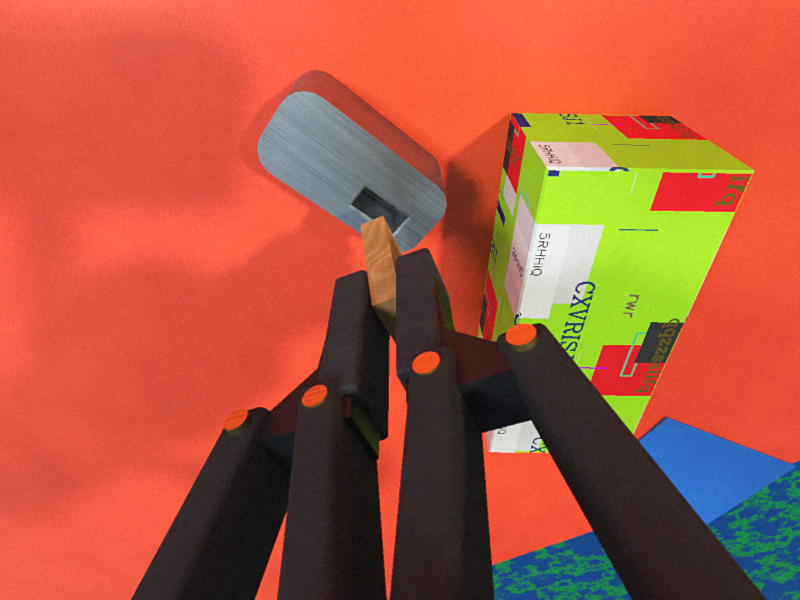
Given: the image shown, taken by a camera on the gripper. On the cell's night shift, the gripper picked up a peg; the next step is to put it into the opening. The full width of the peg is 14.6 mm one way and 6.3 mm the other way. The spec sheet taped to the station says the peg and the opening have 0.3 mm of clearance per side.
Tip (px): (382,241)
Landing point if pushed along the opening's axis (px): (383,214)
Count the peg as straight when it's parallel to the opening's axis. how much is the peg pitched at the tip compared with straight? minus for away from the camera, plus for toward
+6°
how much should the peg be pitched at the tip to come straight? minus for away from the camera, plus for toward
-6°
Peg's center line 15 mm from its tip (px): (390,277)
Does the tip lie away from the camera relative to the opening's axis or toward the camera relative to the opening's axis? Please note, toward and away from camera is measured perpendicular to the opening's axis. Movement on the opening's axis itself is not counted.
Away
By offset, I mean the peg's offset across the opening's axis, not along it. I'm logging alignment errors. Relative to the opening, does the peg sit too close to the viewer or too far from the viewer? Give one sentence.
It sits too far from the viewer.
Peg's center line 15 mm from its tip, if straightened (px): (381,272)
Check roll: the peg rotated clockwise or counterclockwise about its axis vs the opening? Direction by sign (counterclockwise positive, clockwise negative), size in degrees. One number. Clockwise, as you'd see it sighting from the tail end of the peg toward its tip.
-30
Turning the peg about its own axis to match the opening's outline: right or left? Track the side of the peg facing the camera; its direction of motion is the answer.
Left
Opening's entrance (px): (379,211)
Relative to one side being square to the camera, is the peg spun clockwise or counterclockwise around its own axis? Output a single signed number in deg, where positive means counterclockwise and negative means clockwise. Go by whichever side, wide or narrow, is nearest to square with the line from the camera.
+14
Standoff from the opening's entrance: 15.6 mm
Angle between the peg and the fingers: 10°
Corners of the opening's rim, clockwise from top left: (365,187), (408,218), (393,234), (351,205)
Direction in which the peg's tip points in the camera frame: [-0.14, -0.67, 0.73]
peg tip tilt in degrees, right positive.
-8
